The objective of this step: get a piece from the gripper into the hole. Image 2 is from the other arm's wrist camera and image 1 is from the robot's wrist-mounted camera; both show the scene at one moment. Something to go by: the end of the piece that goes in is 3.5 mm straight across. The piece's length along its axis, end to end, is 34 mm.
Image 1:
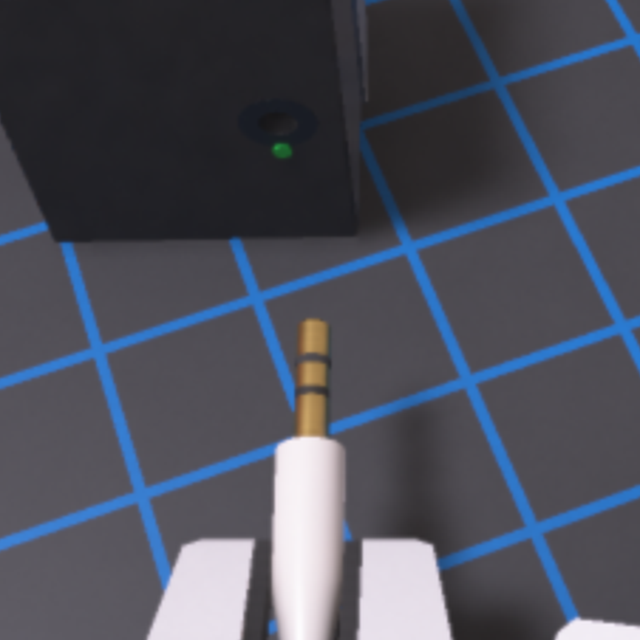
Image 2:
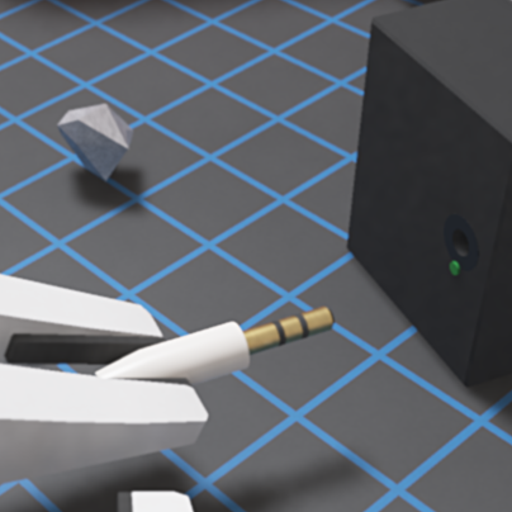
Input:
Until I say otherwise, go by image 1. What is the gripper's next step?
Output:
Move the piece 0.5 cm to the left and 0.2 cm nearer to the camera. Then push it straight in.

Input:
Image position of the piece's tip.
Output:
(313, 323)

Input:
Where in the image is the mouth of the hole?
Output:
(277, 123)

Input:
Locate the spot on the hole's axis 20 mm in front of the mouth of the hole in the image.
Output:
(269, 283)

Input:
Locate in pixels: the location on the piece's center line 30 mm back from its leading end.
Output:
(307, 613)

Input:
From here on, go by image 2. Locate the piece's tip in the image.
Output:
(329, 317)

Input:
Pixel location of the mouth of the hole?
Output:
(461, 242)

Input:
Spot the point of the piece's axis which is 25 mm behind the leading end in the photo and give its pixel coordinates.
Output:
(164, 368)

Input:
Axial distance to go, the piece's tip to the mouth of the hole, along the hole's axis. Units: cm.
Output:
2.3 cm

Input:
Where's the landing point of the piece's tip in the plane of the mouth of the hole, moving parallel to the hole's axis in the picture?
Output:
(475, 273)

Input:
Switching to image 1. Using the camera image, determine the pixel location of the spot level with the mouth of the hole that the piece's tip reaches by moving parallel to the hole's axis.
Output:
(320, 135)

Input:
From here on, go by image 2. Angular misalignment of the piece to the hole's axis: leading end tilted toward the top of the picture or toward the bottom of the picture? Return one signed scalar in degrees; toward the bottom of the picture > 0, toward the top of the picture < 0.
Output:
0
